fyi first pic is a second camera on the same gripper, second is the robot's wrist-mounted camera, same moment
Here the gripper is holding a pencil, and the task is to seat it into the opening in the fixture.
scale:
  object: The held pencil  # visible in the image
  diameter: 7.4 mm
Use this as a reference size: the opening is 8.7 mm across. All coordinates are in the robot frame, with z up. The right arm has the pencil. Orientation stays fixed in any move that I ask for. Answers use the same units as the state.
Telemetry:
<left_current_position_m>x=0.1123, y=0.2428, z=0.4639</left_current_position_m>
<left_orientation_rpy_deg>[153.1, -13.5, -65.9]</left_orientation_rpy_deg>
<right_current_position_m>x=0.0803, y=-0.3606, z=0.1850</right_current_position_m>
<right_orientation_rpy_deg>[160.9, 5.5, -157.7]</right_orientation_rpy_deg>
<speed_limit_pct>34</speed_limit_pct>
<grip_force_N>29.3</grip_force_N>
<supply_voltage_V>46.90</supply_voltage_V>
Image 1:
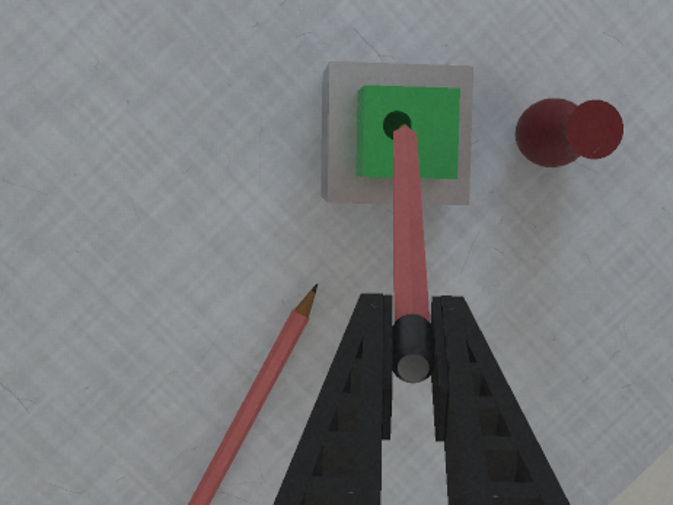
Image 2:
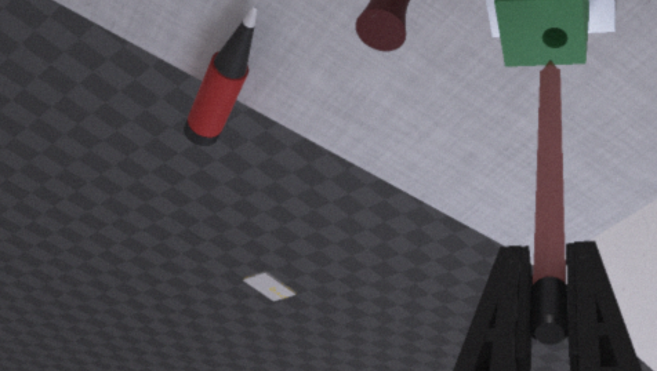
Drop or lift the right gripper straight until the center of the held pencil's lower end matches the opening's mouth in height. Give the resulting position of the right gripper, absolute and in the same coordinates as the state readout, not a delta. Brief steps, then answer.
Now at x=0.0803, y=-0.3606, z=0.1850
Move by x=0.0000, y=0.0000, z=-0.0116
x: 0.0803 + 0.0000 = 0.0803
y: -0.3606 + 0.0000 = -0.3606
z: 0.1850 - 0.0116 = 0.1734
Answer: x=0.0803, y=-0.3606, z=0.1734
